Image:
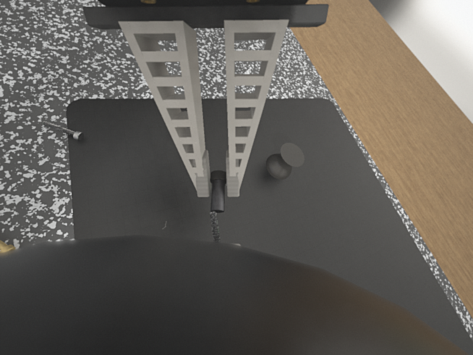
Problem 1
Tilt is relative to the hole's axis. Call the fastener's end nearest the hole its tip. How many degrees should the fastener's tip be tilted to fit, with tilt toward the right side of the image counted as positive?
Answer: 11°
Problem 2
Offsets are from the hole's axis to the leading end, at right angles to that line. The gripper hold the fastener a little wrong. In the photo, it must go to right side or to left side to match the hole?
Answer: Right side
